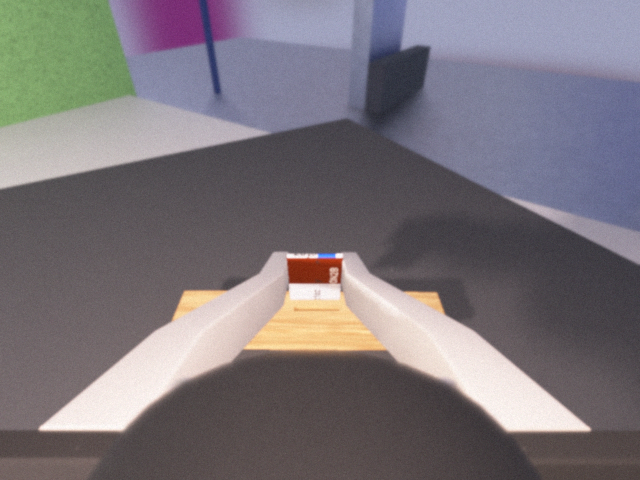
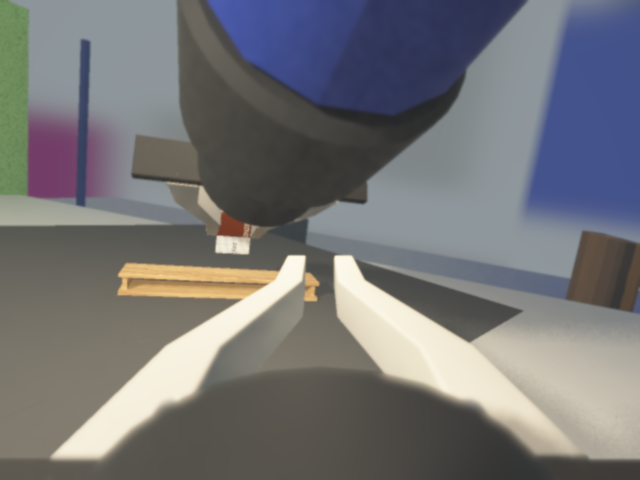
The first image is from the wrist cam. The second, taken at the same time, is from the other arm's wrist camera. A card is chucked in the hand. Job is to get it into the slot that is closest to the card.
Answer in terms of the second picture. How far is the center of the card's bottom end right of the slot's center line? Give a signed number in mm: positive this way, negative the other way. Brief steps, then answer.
Bottom at (232, 252), slot at (230, 273)
Gap along the axis ≈ 18.3 mm
Pushed straight in, it lands at (229, 276)
Its miss has a component of 0.2 px left
Scale that way ≈ 1.32 px/mm
Offset = 0.2 / 1.32 = 0.2 mm
Answer: -0.2
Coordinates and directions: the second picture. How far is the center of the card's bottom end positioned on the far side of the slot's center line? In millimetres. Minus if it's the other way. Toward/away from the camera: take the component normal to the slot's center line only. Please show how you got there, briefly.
The second picture: bottom at (232, 252), slot at (230, 273)
The first picture: bottom at (315, 297), slot at (316, 308)
Let g be the gap along the axis, d the offset away from the second picture's camera, and s the offset to the right in the second picture
s ≈ -0.2 mm
In the second picture it looks 15.2 mm out along the axis: 0.96 g + 0.27 d = 15.2
In the first picture it looks 5.3 mm out along the axis: 0.66 g + 0.75 d - 0.07 s = 5.3
Solving: g = 18.4 mm, d = -9.1 mm
Answer: -9.1
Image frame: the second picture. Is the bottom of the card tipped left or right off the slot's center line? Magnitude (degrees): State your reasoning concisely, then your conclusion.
Bottom at (232, 252)
20 mm back along its center line: (234, 227)
If it were straight, that would be at (234, 226)
The difference has a component of 0.3 px right
At about 1.38 px/mm, that's 0.3 / 1.38 = 0.2 mm
Its back end leans asin(0.2 / 20) = 1° that way, so its bottom points left
Answer: Left, 1°
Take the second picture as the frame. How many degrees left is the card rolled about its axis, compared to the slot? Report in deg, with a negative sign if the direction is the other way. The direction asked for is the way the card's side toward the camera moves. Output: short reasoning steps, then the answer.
Across its bottom, its midline runs from (215, 251) to (248, 253)
Matched to the slot, that would run from (215, 251) to (248, 253)
So it's rolled about 0°
Answer: 0
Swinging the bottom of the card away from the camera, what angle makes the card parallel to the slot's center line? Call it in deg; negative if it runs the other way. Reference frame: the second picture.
-9
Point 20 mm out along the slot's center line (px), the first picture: (317, 282)
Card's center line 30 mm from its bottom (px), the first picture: (314, 258)
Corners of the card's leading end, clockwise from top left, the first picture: (290, 296), (339, 296), (339, 299), (290, 299)
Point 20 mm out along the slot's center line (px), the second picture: (232, 248)
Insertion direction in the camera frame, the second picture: [-0.13, 0.98, 0.17]
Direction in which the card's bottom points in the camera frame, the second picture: [-0.17, 0.93, 0.32]
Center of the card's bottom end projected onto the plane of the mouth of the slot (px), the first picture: (314, 321)
